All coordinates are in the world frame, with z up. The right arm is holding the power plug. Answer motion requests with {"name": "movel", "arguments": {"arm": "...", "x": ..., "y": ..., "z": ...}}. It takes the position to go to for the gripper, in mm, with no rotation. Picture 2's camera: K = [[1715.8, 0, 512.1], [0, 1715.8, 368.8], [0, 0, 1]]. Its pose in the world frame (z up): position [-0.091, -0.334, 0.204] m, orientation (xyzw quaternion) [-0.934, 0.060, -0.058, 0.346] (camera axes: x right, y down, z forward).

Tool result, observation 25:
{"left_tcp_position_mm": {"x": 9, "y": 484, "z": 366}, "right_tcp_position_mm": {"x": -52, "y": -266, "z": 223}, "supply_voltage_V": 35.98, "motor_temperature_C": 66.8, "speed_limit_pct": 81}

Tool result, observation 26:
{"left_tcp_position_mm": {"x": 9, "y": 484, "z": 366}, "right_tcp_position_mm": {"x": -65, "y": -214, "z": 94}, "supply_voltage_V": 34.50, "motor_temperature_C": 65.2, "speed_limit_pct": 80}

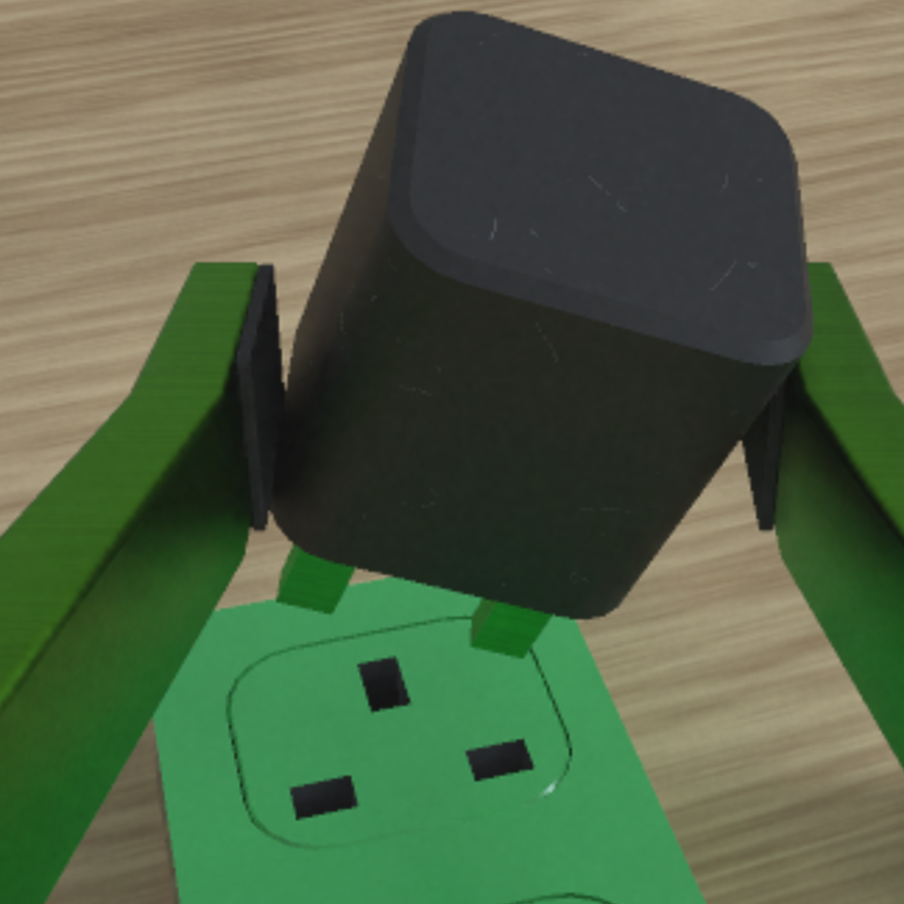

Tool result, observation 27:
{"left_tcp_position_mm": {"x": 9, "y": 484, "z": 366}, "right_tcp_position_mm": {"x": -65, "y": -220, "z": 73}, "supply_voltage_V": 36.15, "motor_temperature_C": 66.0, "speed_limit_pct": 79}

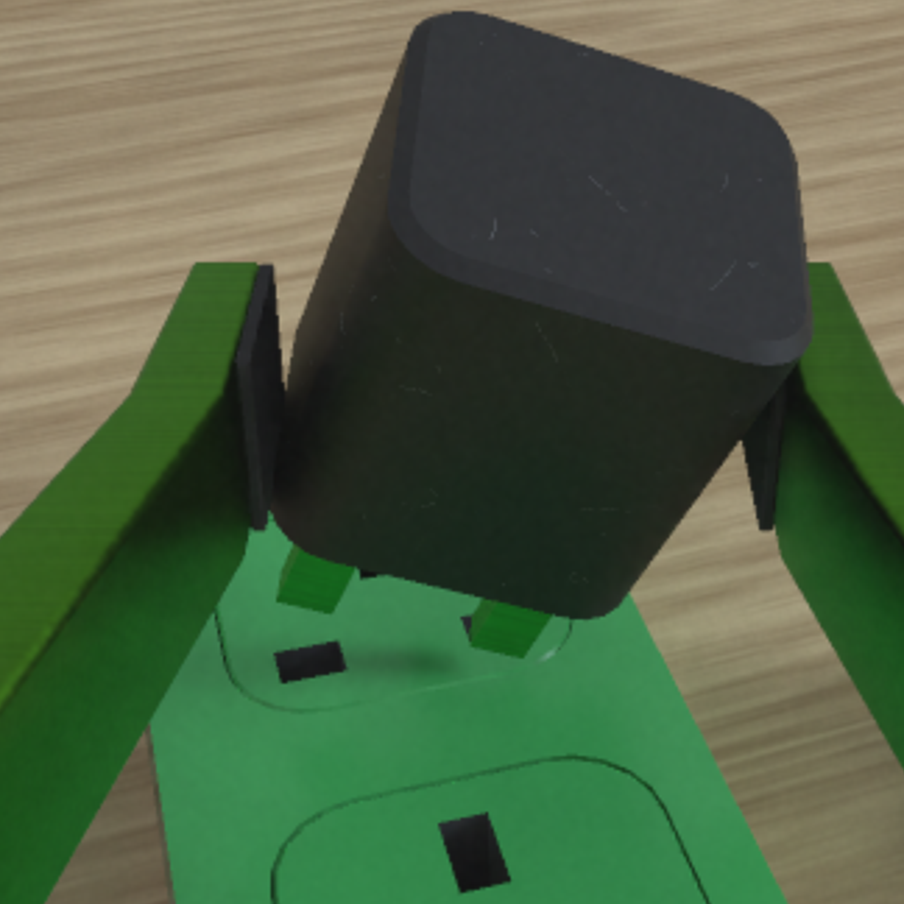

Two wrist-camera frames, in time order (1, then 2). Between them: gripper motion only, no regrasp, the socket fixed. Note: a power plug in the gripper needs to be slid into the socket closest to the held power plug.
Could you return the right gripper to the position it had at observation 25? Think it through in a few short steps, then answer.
Now at {"x": -65, "y": -220, "z": 73}
Move by {"x": 13, "y": -46, "z": 150}
x: -65 + 13 = -52
y: -220 - 46 = -266
z: 73 + 150 = 223
=> {"name": "movel", "arguments": {"arm": "right", "x": -52, "y": -266, "z": 223}}
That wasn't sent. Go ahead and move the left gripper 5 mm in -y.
{"name": "movel", "arguments": {"arm": "left", "x": 9, "y": 479, "z": 366}}
